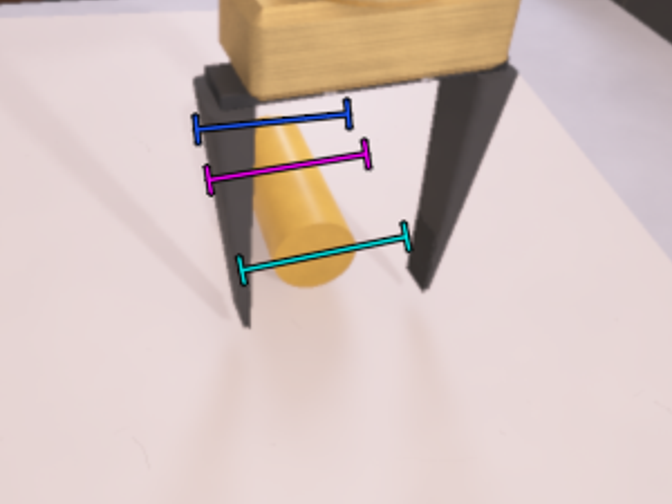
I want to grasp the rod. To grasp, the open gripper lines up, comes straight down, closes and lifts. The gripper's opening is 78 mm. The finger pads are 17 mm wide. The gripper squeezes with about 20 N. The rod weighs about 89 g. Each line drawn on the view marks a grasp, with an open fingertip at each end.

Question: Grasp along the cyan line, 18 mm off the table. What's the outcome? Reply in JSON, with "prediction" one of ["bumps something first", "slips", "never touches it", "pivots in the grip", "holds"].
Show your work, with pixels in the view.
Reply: Open fingertips: [241, 270] and [406, 236]
Way in: clear.
The fingers overlap it by 19 mm from their tips.
Width at the pads: 37 mm
Once gripped, the pads press on it head-on.
Weight: about 89 g
Center of mass: [289, 195], 42 mm horizontally from the middle of where it's gripped
The pads can hold that.
Answer: {"prediction": "holds"}
